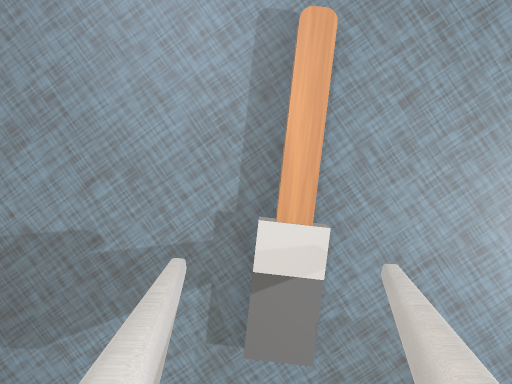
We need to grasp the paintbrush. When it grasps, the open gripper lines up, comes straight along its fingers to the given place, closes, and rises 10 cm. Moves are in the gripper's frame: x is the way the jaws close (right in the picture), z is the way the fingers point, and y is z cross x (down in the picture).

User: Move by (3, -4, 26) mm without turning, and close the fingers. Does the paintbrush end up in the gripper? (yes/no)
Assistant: yes

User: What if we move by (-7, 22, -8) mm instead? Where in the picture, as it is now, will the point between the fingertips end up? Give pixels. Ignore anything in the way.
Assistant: (266, 312)

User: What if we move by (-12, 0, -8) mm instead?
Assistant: (255, 278)

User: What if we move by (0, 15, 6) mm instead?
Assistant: (282, 279)
